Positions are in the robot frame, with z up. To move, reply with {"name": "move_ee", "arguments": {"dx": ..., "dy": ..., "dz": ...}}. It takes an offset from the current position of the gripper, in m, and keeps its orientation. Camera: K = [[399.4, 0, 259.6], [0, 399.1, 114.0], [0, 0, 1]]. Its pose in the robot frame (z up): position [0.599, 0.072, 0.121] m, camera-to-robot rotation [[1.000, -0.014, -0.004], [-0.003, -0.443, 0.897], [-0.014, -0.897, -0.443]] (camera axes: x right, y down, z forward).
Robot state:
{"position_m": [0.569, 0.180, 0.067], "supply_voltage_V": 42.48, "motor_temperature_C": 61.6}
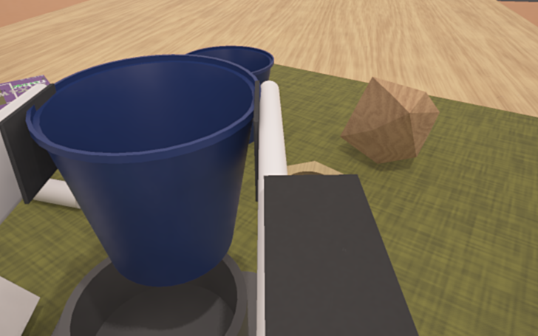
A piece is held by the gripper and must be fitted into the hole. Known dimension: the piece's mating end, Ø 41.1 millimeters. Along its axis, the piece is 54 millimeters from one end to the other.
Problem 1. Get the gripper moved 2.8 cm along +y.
{"name": "move_ee", "arguments": {"dx": 0.000, "dy": 0.028, "dz": 0.000}}
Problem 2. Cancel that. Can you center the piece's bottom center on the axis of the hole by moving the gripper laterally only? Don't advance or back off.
{"name": "move_ee", "arguments": {"dx": -0.003, "dy": -0.018, "dz": 0.000}}
